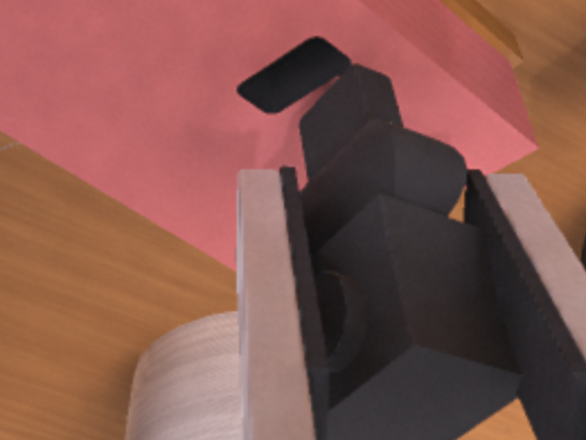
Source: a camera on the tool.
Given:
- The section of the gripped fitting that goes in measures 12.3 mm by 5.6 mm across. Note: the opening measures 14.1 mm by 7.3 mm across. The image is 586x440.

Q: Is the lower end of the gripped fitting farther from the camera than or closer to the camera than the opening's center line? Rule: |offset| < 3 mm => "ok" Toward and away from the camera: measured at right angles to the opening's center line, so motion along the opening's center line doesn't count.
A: ok

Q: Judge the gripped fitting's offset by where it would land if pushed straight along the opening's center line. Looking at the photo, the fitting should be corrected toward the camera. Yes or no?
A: Yes

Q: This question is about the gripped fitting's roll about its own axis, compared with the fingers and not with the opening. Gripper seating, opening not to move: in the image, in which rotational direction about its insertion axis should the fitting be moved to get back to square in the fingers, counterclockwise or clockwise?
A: Counterclockwise

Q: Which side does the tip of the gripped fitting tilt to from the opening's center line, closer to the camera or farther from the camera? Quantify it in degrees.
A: 0.9° closer

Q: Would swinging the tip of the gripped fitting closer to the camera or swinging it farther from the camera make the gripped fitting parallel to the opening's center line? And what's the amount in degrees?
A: 0.9° farther

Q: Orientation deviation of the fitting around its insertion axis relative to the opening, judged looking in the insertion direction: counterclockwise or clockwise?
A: counterclockwise

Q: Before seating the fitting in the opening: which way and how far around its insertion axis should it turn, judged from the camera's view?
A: clockwise 14.4°

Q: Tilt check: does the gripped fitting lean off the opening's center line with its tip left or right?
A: left

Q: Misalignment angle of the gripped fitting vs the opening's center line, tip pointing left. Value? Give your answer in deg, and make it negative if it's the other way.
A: 3.3
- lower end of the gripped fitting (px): (343, 99)
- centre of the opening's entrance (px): (293, 76)
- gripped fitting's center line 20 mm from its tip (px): (375, 250)
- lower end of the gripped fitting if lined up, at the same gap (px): (294, 92)
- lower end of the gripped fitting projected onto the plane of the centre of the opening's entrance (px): (341, 83)
